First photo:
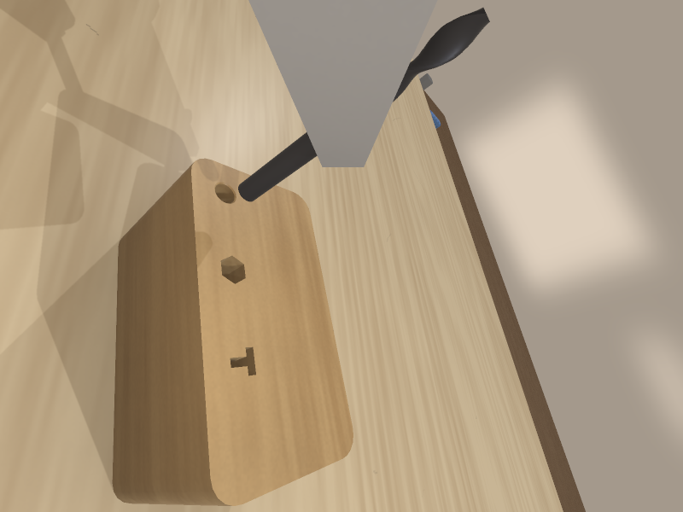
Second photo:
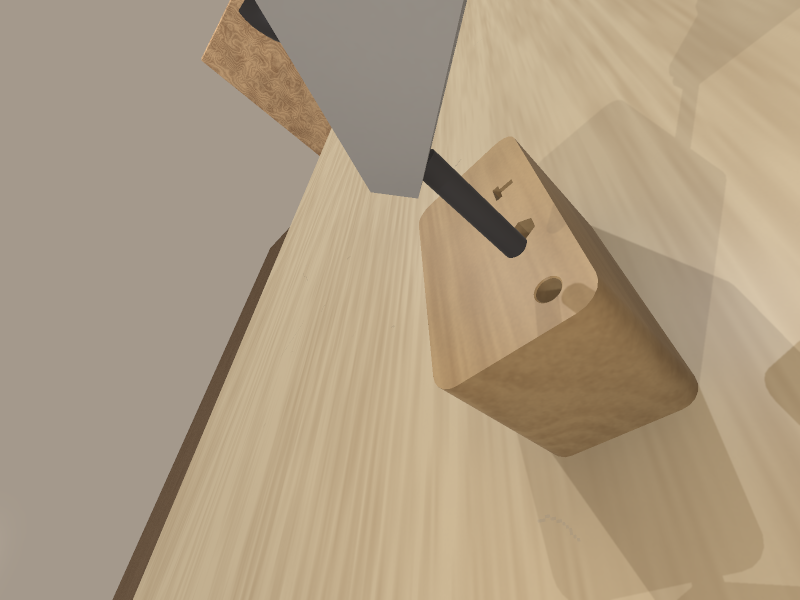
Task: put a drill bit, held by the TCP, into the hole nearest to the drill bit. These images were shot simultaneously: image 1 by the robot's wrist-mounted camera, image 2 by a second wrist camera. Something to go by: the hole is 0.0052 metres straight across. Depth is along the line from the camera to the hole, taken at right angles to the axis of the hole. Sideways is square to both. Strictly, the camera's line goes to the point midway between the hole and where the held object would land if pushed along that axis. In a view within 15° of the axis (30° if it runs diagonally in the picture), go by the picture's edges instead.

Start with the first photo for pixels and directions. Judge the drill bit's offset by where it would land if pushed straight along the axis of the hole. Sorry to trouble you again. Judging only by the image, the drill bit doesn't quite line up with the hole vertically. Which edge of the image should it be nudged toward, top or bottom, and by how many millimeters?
Top, 2.9 mm
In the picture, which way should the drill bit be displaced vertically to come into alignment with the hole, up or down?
Up
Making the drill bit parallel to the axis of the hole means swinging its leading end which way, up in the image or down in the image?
down
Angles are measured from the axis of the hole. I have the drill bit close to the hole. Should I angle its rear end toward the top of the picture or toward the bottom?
Top
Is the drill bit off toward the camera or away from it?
toward
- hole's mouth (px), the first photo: [225, 192]
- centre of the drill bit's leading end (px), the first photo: [245, 193]
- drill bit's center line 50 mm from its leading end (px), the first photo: [460, 33]
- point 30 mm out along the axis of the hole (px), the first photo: [313, 116]
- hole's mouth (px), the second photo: [547, 289]
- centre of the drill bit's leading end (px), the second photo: [517, 249]
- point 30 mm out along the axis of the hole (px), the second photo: [432, 184]
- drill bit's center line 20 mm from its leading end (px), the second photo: [440, 176]
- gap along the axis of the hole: 7.8 mm
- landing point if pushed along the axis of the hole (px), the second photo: [542, 272]
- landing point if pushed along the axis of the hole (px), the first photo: [225, 209]
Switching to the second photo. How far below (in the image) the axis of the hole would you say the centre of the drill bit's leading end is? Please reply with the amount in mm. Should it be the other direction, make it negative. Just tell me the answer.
-1.6
